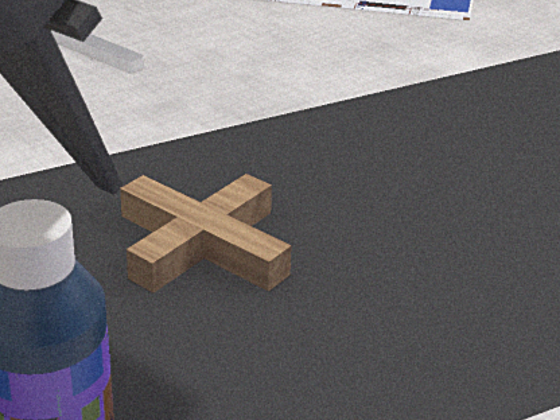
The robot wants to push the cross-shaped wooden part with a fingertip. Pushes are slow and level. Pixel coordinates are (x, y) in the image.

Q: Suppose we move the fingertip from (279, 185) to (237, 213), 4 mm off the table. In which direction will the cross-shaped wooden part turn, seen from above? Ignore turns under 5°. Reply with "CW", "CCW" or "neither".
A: neither
